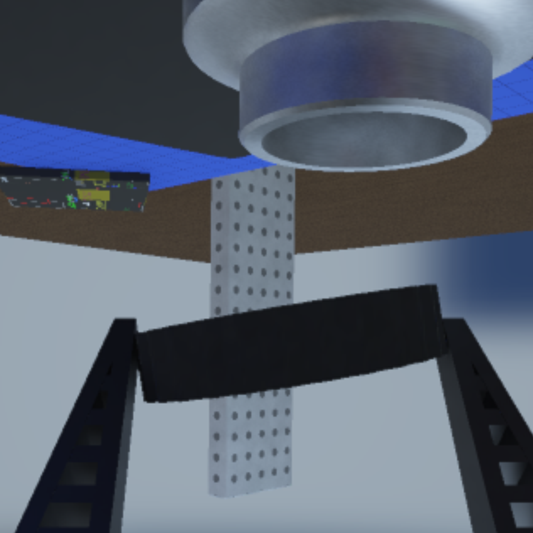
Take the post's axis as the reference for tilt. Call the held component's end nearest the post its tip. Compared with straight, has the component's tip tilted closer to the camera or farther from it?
Closer to the camera.

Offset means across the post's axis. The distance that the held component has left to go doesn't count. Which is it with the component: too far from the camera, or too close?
Too close to the camera, 13.2 mm.

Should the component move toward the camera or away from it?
away

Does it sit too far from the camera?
No.

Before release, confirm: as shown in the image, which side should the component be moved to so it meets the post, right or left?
Right

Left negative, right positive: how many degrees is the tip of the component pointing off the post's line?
-10°

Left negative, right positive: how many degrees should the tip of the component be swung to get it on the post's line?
10°
